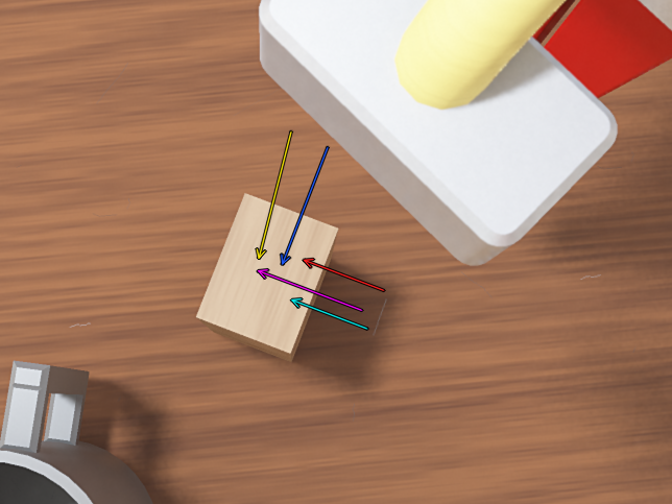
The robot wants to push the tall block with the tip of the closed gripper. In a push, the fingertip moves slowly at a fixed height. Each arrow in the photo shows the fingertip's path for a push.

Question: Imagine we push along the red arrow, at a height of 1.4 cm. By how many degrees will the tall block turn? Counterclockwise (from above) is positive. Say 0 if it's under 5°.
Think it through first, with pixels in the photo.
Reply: The push goes from (383, 290) to (304, 260).
In the photo, it goes mostly left.
The center of mass is at (270, 285). Projected to the push's height, it's at (271, 291).
The push's line passes above the center of mass.
Pushing left, above the center of mass, turns it counterclockwise.
Answer: 31
